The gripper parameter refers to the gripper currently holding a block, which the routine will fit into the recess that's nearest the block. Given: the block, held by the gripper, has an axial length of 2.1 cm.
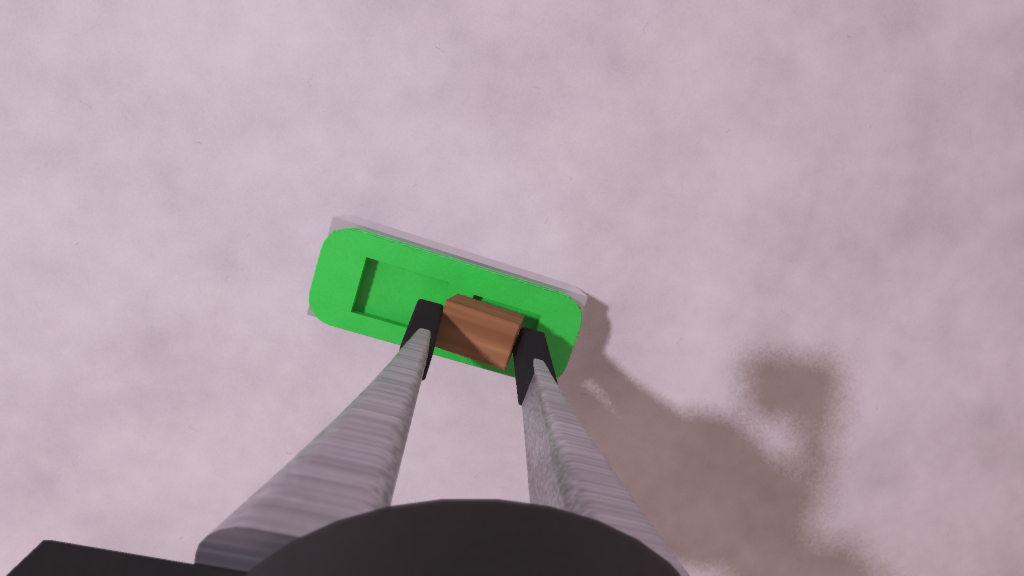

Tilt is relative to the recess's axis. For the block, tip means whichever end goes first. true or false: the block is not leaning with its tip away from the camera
false
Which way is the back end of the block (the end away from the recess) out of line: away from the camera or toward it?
Toward it
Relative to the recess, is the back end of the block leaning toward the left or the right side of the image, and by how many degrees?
Toward the left side, 10.4 degrees
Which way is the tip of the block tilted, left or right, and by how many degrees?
Right, 10.4 degrees
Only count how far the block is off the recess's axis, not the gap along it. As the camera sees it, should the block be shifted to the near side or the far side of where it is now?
the far side
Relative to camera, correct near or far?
Far
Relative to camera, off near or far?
Near
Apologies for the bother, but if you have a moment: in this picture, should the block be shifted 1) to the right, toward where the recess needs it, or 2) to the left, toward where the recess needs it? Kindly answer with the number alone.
1
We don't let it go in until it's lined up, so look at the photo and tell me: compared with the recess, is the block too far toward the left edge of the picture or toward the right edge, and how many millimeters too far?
Toward the left edge, 7 mm
